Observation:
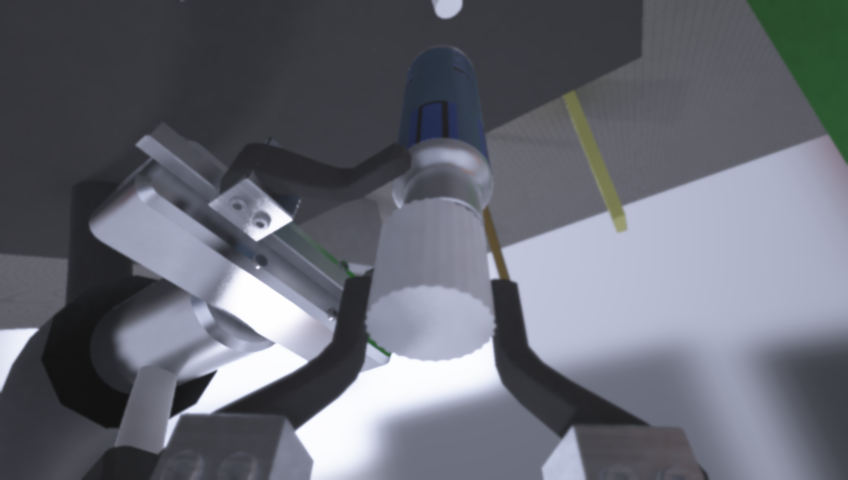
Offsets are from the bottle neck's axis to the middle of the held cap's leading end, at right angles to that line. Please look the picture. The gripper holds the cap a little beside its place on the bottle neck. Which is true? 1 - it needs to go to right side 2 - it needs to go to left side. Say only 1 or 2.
1

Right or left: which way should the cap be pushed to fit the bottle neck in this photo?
It should be pushed to the right.

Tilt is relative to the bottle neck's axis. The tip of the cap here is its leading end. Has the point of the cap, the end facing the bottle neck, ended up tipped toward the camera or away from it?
Away from it
